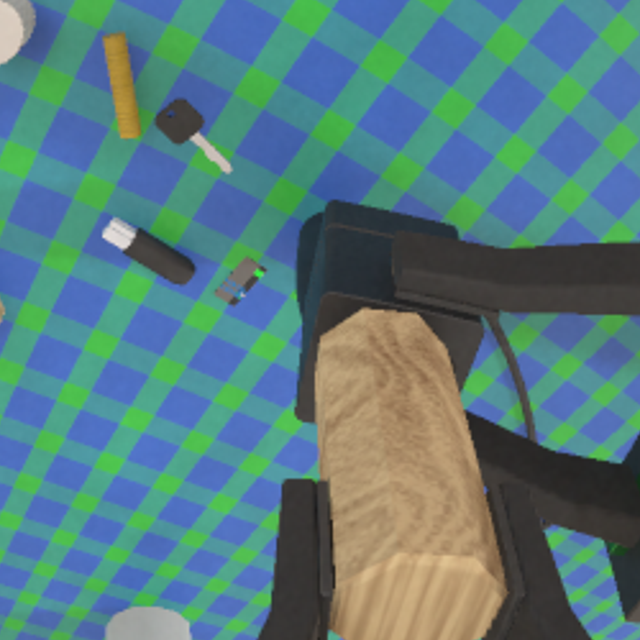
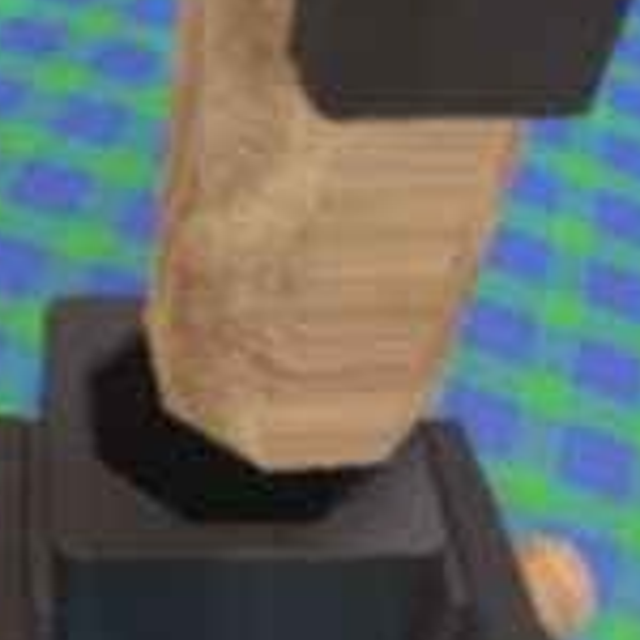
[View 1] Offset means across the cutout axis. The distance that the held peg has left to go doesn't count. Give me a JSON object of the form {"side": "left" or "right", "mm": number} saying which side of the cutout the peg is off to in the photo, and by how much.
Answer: {"side": "left", "mm": 1}

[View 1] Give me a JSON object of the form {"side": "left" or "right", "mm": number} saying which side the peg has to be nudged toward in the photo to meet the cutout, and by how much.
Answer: {"side": "right", "mm": 1}

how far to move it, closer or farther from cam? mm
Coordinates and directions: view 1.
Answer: farther, 7 mm

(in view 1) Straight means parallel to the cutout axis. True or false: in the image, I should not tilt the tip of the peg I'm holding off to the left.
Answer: True

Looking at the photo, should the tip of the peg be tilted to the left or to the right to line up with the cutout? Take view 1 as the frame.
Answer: To the right.
